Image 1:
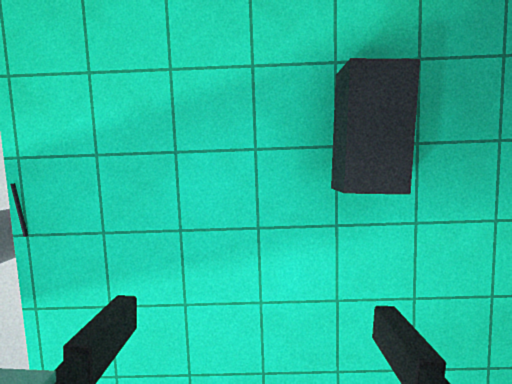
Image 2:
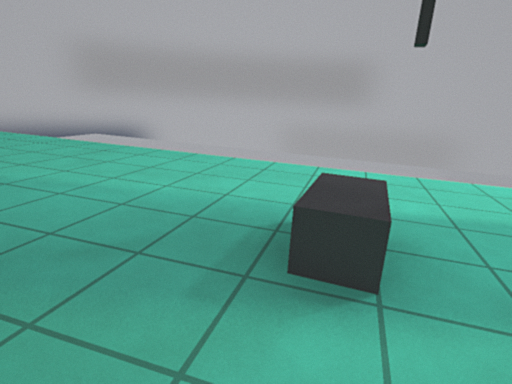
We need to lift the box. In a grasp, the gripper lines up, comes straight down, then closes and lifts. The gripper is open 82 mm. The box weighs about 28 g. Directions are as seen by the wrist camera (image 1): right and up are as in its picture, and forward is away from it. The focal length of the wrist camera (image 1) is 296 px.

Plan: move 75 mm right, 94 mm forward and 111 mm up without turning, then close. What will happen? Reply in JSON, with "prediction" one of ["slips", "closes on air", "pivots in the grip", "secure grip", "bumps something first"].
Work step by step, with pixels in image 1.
Open fingertips: (305, 88) and (429, 92)
Their height above the table: 13 mm
Way in: clear.
The fingers overlap it by 21 mm from their tips.
Width at the pads: 40 mm
Once gripped, the pads press on it head-on.
Weight: about 28 g
Center of mass: (370, 130), 27 mm horizontally from the middle of where it's gripped
The pads can hold that.
Answer: {"prediction": "secure grip"}

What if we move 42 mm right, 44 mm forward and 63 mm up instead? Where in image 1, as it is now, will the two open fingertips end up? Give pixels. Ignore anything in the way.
(257, 149) and (422, 155)

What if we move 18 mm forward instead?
(155, 294) and (355, 302)

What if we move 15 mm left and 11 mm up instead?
(94, 281) and (329, 291)

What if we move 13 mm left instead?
(100, 312) and (335, 321)

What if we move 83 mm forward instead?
(190, 259) and (320, 264)

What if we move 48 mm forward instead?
(175, 274) and (335, 280)
